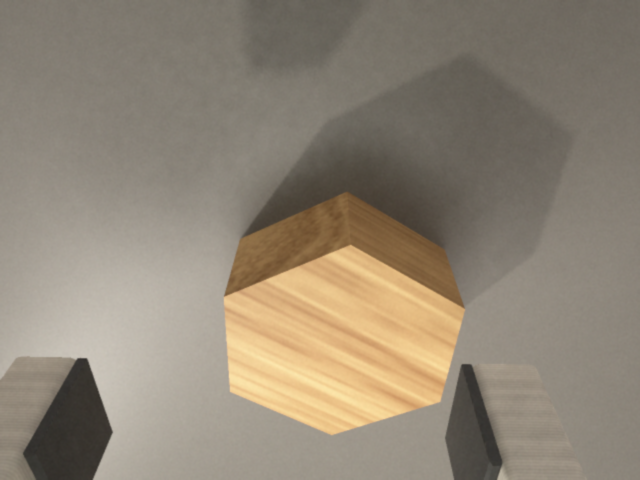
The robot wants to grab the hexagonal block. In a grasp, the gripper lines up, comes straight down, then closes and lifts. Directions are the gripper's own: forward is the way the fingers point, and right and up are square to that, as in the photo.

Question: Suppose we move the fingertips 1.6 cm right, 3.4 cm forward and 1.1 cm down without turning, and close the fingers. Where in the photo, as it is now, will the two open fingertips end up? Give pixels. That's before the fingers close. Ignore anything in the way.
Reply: (215, 325) and (479, 329)

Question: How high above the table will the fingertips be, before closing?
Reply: 1.4 cm

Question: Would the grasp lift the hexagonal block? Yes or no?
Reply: Yes

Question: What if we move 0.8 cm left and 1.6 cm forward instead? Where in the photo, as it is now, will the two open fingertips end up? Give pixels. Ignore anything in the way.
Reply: (93, 342) and (404, 346)

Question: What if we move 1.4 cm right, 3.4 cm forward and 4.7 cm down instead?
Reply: (221, 412) and (453, 415)
